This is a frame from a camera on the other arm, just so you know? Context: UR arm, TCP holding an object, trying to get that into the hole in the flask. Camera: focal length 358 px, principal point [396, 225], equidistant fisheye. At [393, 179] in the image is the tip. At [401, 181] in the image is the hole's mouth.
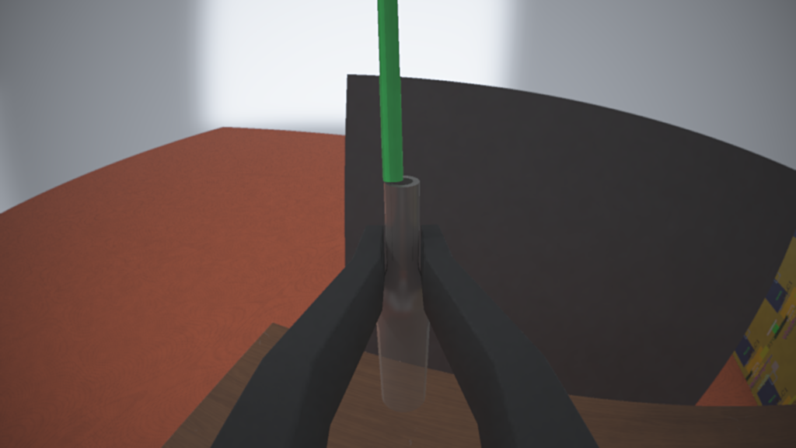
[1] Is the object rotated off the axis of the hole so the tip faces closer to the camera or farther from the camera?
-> Closer

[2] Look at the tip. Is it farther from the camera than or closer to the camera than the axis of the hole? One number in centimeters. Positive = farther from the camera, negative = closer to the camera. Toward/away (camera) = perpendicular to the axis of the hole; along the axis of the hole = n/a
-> 0.0
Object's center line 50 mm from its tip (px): [388, 25]
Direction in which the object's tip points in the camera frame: [0.03, 0.94, 0.35]
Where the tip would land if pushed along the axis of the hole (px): [393, 181]
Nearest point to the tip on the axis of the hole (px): [401, 179]
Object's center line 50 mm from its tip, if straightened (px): [390, 22]
